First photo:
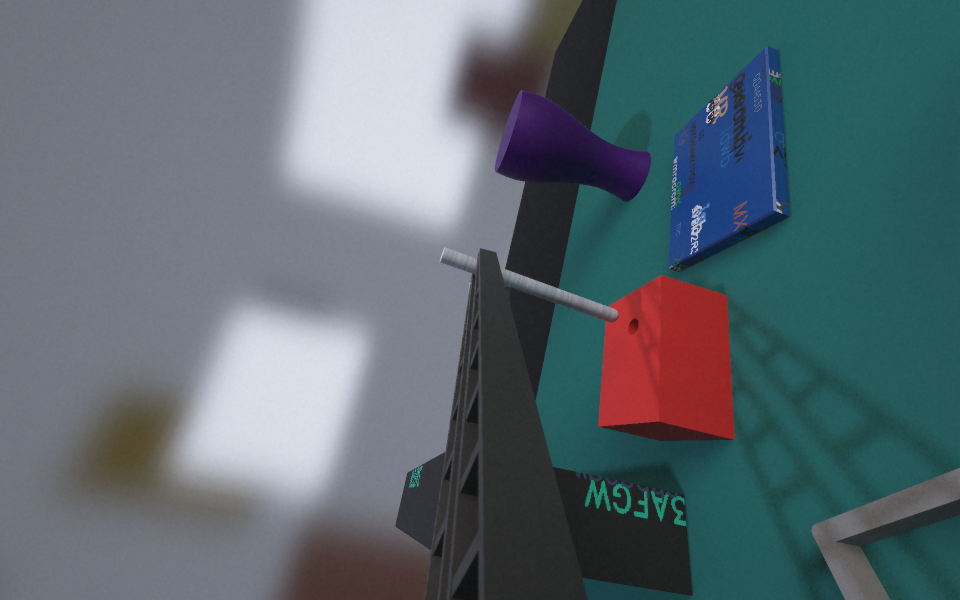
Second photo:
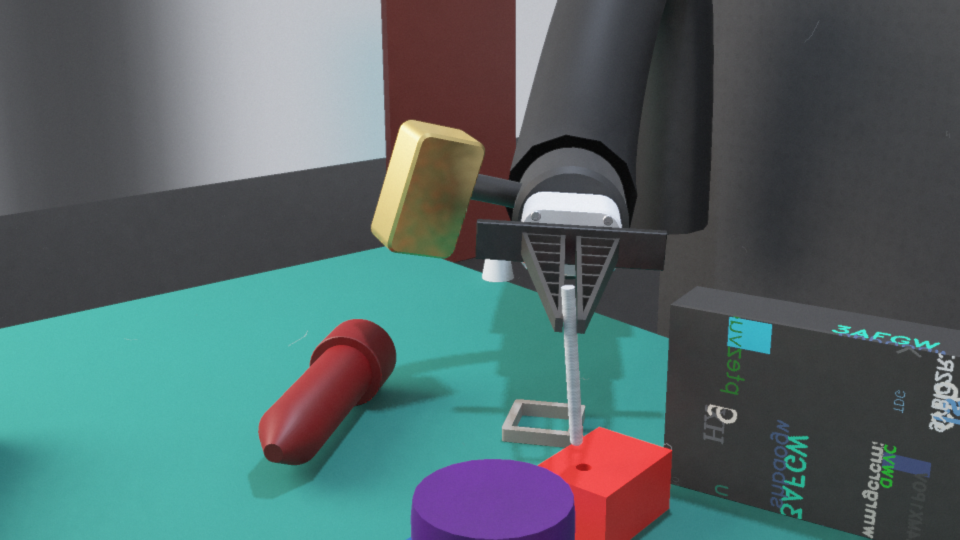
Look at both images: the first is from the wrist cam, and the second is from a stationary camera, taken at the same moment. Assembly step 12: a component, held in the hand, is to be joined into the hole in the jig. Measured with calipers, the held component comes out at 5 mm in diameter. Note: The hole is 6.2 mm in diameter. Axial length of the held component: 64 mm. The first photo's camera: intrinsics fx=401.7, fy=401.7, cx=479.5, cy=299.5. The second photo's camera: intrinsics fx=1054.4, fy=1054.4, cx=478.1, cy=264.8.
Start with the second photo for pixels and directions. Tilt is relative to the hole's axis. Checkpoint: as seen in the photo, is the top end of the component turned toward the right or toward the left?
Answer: left
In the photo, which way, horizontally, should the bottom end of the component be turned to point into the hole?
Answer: Left
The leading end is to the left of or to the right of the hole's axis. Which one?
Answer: left
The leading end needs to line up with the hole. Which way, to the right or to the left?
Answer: right
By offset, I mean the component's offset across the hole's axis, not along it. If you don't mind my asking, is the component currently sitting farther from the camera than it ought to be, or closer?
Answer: farther
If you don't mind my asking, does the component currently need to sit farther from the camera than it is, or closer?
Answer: closer
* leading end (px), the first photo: (617, 317)
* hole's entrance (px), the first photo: (633, 326)
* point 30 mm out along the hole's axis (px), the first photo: (556, 305)
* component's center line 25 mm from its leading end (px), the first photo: (553, 294)
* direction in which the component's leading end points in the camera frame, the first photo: [0.93, 0.32, 0.20]
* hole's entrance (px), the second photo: (583, 467)
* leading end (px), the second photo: (576, 445)
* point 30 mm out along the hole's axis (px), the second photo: (585, 395)
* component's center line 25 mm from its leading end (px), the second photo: (573, 385)
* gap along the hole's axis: 8.5 mm
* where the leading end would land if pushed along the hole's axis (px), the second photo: (576, 465)
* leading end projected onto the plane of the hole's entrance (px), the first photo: (638, 323)
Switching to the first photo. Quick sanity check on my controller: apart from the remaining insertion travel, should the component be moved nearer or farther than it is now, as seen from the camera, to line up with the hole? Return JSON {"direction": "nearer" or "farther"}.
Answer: {"direction": "farther"}
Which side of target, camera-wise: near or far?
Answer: Near.
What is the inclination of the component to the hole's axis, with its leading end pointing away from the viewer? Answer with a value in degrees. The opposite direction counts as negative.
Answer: 2
